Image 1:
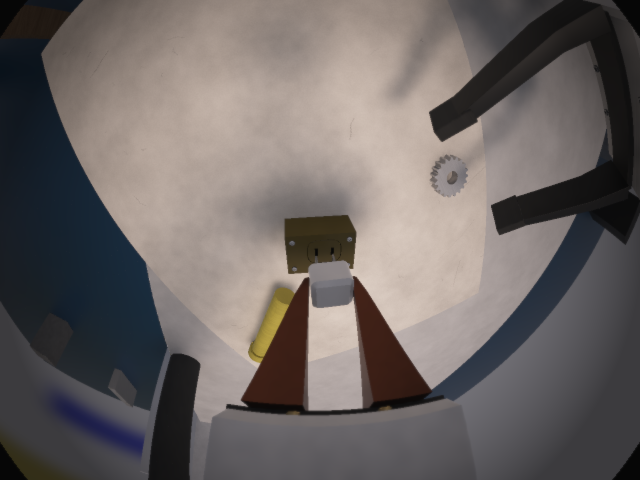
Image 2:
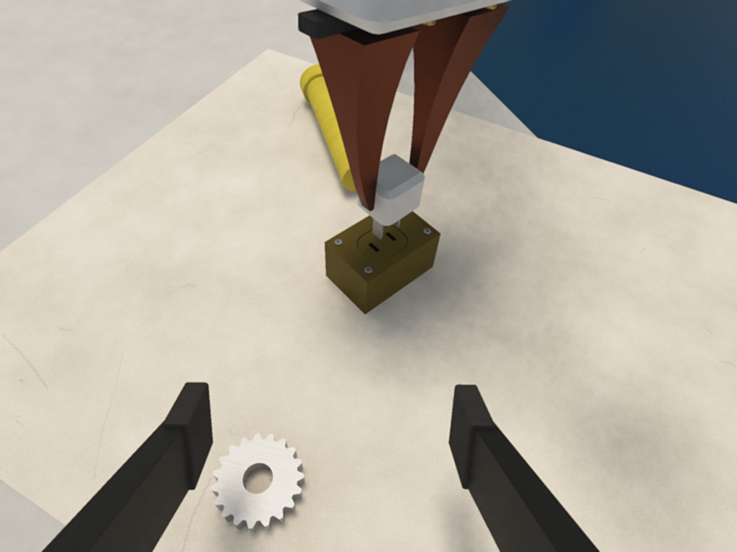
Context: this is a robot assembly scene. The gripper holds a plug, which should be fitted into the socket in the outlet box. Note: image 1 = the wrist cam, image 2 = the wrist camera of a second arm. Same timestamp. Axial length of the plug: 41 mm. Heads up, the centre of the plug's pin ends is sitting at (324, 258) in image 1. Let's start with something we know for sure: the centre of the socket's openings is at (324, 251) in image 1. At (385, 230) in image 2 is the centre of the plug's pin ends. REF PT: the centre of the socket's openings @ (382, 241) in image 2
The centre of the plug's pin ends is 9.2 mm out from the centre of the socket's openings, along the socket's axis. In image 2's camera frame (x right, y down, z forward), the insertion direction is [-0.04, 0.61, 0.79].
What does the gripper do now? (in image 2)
Shift the plug 1.2 mm left and 0.6 mm toward the camera. Then push it straight in.
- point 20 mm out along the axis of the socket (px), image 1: (328, 267)
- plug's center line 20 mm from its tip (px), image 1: (328, 275)
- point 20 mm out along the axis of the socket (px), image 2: (385, 216)
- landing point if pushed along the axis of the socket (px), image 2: (384, 241)
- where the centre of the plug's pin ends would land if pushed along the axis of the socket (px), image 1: (322, 251)
